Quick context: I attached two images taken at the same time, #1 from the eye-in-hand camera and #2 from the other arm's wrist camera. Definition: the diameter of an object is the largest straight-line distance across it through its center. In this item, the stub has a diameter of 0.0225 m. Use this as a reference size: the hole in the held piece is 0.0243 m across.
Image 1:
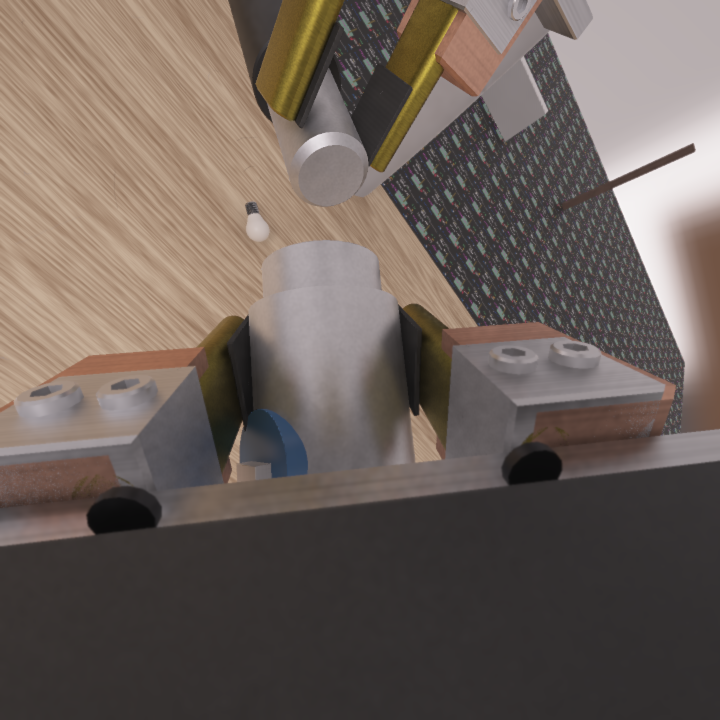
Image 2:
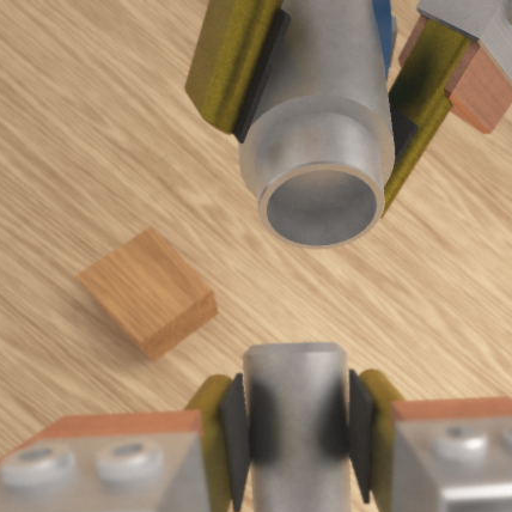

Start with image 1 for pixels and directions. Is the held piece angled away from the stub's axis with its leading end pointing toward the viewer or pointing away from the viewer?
Toward

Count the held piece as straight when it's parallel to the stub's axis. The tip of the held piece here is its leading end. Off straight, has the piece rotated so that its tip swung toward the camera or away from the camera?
Toward the camera

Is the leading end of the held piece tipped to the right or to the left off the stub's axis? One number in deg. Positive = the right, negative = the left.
13

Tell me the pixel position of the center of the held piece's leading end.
[321, 267]

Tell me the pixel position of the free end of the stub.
[331, 178]

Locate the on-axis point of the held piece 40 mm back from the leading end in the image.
[334, 435]

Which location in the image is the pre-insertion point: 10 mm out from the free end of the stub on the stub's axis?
[340, 203]

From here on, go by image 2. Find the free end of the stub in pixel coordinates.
[294, 344]

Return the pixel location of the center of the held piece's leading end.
[322, 212]

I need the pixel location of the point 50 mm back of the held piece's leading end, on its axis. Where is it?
[304, 24]

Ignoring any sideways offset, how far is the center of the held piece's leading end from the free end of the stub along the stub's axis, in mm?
28.6 mm

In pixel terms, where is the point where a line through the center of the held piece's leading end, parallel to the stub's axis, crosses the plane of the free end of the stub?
[327, 344]

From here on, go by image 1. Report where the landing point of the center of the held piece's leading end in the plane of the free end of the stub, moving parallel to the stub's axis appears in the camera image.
[296, 186]

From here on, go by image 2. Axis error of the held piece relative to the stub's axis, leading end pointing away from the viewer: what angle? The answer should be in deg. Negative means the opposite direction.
-19
